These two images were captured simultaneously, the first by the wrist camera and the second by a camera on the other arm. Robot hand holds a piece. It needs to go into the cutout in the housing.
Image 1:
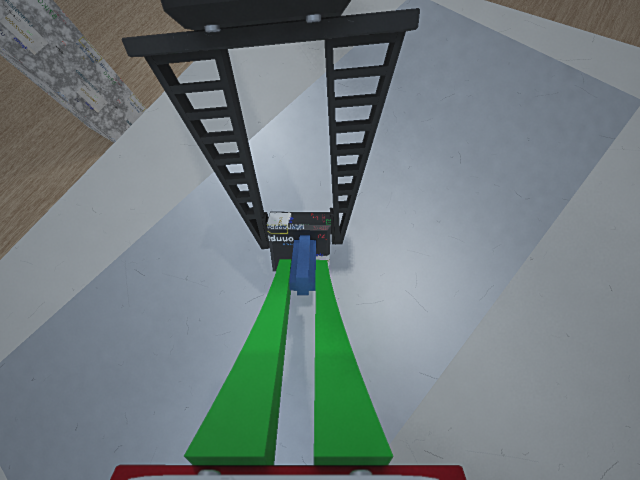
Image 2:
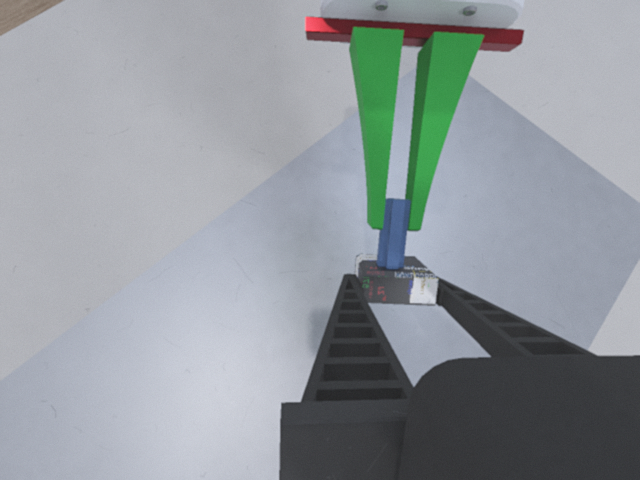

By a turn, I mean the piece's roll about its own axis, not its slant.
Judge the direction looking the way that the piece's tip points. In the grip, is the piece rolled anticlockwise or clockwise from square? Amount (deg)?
0°

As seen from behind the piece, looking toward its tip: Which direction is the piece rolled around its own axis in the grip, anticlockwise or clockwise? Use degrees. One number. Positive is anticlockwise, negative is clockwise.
0
